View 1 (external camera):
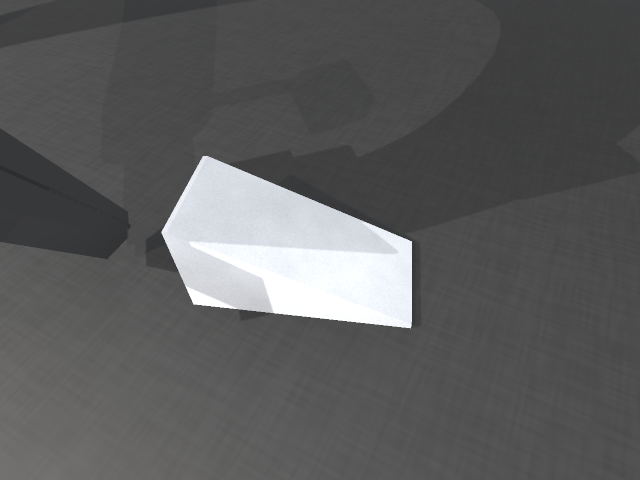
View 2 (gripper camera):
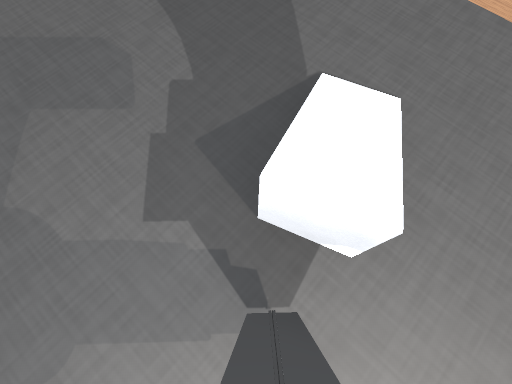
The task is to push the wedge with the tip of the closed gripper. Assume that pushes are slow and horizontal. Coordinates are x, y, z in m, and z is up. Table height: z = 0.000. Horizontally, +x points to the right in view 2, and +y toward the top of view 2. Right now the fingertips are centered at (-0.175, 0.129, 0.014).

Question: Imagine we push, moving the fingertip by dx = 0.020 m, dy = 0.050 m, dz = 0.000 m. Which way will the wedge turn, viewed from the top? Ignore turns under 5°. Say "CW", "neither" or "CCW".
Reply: neither

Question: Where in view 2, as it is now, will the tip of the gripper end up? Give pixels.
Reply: (314, 199)

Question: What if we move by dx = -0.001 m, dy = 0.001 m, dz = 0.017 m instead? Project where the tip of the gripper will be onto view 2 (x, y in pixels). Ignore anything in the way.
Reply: (272, 328)

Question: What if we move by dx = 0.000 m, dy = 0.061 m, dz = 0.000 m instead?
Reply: (268, 175)
